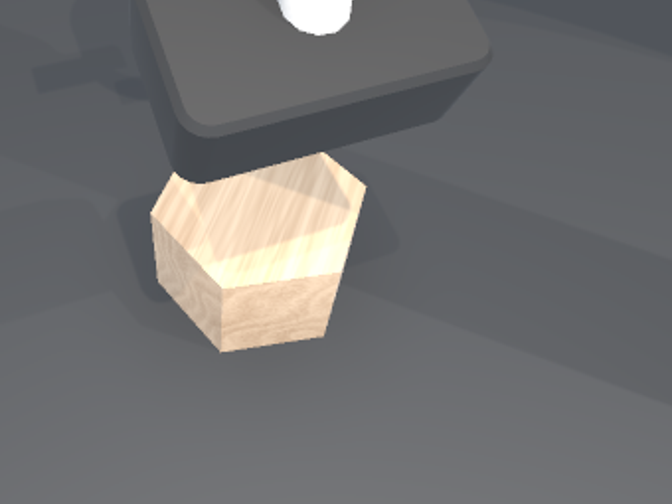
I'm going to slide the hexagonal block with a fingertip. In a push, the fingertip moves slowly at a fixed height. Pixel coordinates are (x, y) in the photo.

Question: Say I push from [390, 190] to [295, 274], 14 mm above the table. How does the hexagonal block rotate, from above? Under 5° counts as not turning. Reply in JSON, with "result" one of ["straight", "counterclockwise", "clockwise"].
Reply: {"result": "clockwise"}
